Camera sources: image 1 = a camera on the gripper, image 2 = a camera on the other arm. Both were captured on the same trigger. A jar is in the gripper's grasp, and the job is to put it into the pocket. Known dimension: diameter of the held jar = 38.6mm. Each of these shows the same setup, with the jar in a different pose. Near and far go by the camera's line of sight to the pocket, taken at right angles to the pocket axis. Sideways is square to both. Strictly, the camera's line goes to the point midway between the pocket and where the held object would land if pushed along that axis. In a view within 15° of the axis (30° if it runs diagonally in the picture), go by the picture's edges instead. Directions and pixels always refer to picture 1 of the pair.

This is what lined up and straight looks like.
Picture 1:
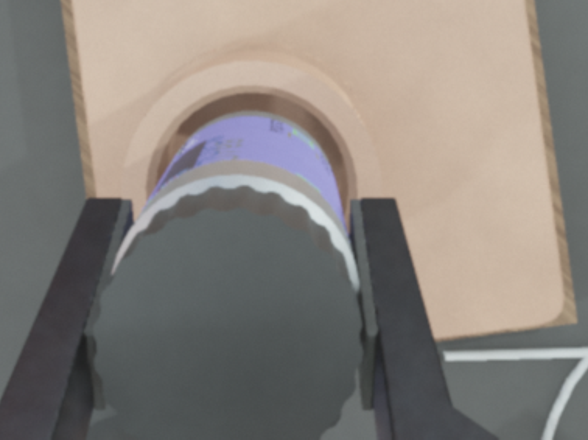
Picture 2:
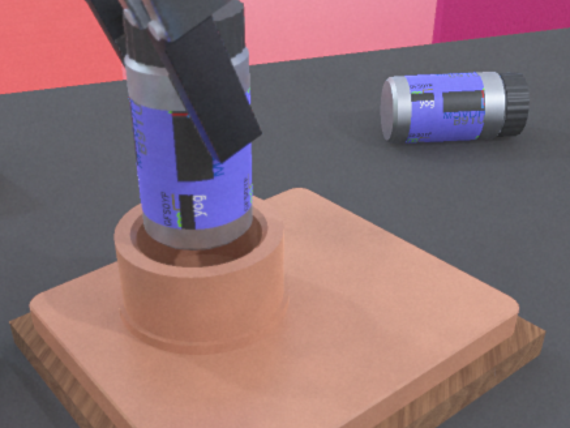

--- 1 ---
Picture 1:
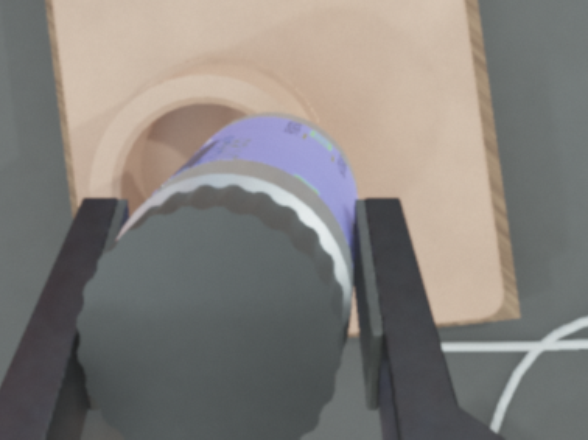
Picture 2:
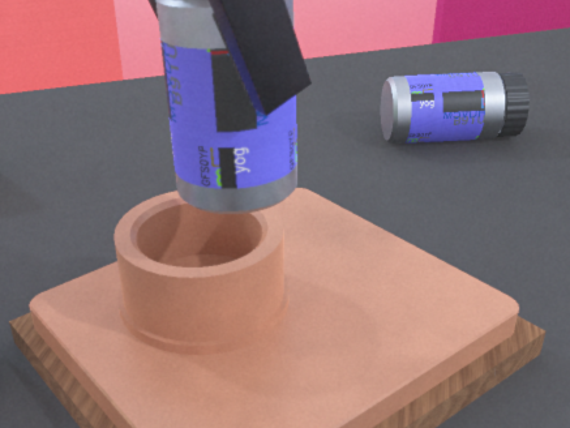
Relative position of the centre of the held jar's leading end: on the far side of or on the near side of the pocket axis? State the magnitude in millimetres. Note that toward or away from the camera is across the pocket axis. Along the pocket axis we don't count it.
Near side, 12.2 mm

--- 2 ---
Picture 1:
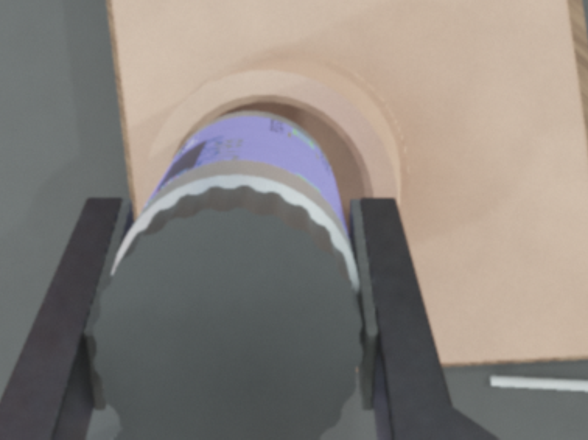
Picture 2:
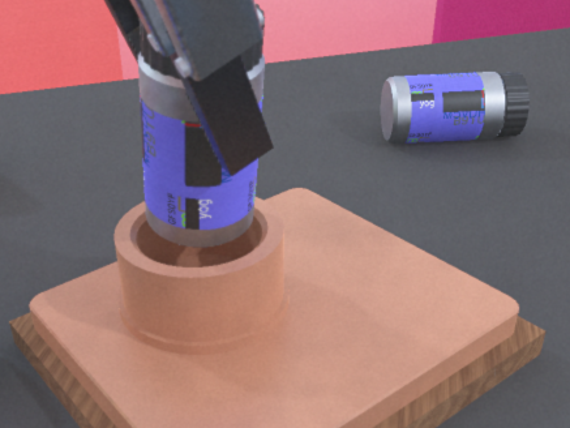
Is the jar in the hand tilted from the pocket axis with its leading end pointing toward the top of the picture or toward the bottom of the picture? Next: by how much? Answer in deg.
0°
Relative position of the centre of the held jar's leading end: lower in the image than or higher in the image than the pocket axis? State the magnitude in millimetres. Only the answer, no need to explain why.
Higher, 2.2 mm

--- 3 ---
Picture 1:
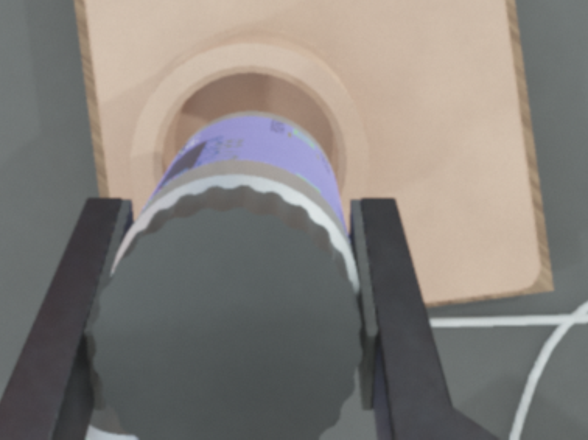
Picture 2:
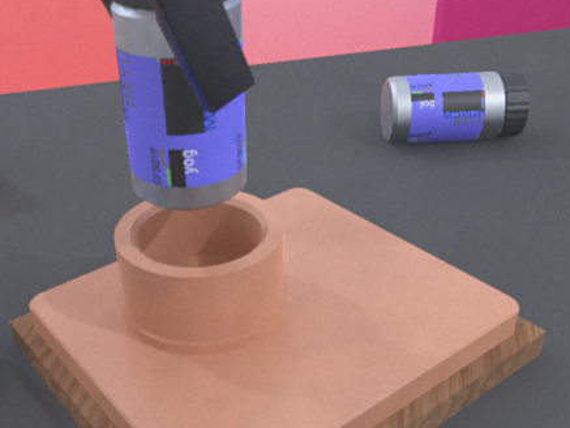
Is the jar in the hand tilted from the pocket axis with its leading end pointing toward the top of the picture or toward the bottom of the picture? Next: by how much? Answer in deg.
0°
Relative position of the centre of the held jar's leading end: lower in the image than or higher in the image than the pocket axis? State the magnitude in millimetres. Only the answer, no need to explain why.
Lower, 2.8 mm
